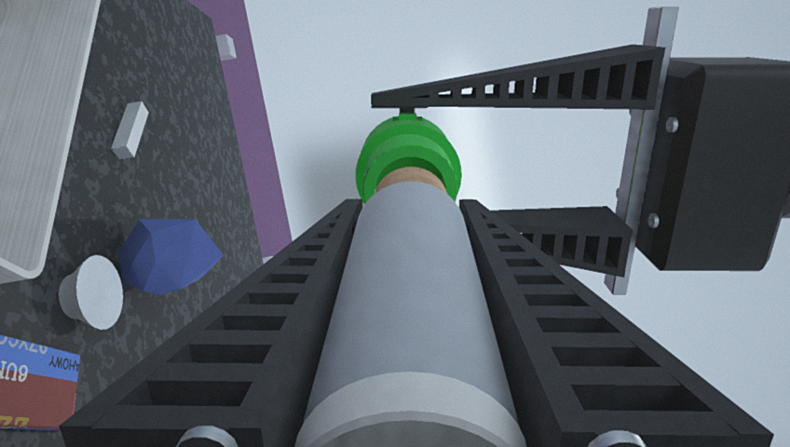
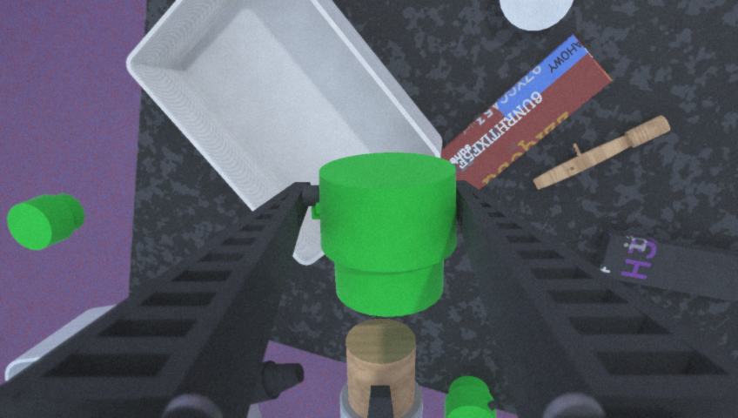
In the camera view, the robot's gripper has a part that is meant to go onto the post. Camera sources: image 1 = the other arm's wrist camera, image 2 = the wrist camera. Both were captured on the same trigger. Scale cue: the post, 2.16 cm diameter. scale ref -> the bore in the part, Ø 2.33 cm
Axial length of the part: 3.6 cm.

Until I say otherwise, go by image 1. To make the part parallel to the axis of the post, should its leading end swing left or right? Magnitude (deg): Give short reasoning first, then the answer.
Leading end at (410, 191)
30 mm back along its center line: (407, 165)
If it were straight, that would be at (410, 166)
The difference has a component of 3.4 px left
At about 2.6 px/mm, that's 3.4 / 2.6 = 1.3 mm
Its tail end leans asin(1.3 / 30) = 2° that way, so its leading end points right
Answer: left, 2°
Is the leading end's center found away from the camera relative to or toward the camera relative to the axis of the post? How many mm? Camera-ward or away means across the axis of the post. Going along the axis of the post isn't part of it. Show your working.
Image 1: leading end at (410, 191), post at (410, 202)
Image 2: leading end at (389, 287), post at (380, 339)
Let g be the gap along the axis, d the offset away from image 1's camera, and s the offset to the right in image 1
s ≈ -0.1 mm
In image 1 it looks 3.8 mm out along the axis: 0.34 g - 0.94 d = 3.8
In image 2 it looks 14.8 mm out along the axis: 0.78 g - 0.62 s = 14.8
Solving: g = 18.9 mm, d = 2.8 mm
Answer: away, 2.8 mm
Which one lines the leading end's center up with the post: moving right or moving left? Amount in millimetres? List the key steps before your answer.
Leading end at (410, 191), post at (410, 202)
Gap along the axis ≈ 18.7 mm
Pushed straight on, it lands at (410, 211)
Its miss has a component of 0.4 px left
Scale that way ≈ 3.42 px/mm
Offset = 0.4 / 3.42 = 0.1 mm
Answer: right, 0.1 mm
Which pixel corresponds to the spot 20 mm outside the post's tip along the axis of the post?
(410, 182)
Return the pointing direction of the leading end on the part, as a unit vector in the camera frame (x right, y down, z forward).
[0.02, 0.38, -0.92]
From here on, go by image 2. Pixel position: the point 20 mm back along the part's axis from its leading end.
(388, 223)
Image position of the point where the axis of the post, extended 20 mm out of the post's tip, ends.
(380, 283)
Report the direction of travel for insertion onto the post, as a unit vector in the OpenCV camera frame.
[0.01, 0.93, 0.38]
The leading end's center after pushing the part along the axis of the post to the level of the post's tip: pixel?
(389, 339)
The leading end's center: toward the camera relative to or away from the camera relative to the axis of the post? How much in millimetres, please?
away, 0.1 mm
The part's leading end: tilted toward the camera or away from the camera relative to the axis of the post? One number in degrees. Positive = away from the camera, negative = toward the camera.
-2
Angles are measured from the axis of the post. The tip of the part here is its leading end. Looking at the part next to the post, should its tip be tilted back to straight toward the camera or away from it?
Its tip should be tilted back away from the camera.
